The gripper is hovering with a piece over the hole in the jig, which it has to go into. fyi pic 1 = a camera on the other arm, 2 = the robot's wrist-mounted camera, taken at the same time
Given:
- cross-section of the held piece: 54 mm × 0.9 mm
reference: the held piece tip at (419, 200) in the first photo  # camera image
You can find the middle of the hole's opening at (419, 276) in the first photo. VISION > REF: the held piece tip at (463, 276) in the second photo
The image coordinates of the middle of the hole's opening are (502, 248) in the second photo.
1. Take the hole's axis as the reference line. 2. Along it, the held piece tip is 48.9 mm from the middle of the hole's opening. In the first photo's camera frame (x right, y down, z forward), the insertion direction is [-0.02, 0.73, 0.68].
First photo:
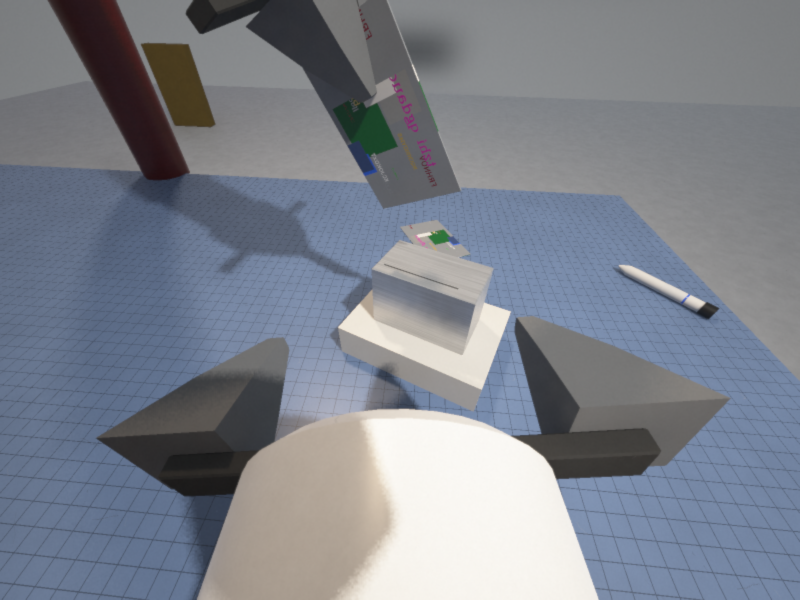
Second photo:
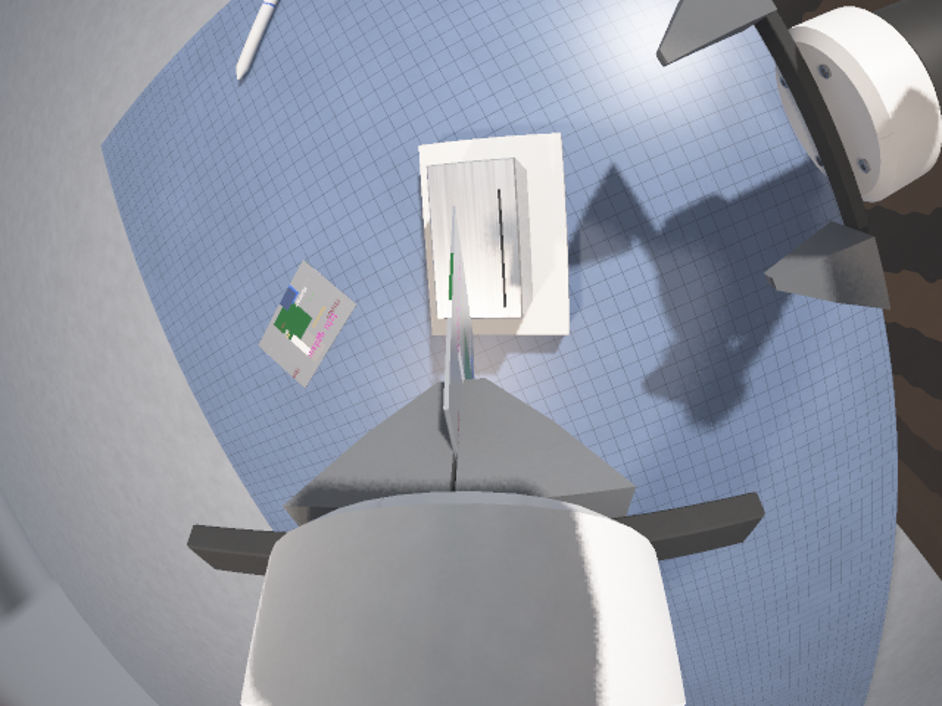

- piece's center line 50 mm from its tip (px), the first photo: (376, 112)
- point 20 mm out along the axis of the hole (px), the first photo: (421, 250)
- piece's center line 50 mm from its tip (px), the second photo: (464, 375)
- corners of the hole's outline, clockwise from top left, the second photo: (497, 191), (500, 191), (506, 306), (503, 306)
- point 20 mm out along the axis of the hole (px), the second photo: (494, 251)
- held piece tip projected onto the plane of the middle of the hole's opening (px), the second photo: (489, 263)
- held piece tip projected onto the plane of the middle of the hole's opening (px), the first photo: (414, 268)
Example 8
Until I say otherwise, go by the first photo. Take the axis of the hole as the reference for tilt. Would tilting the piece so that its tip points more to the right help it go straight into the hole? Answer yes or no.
no
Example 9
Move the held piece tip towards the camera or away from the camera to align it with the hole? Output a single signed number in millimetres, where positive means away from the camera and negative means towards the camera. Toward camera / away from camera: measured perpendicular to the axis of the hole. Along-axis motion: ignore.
-8
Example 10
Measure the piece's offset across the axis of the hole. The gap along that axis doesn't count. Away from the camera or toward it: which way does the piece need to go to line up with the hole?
toward
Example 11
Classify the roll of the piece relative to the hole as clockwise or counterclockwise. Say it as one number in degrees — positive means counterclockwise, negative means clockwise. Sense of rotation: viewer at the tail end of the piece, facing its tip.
0
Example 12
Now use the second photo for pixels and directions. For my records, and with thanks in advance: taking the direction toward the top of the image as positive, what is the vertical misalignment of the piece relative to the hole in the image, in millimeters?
-7 mm
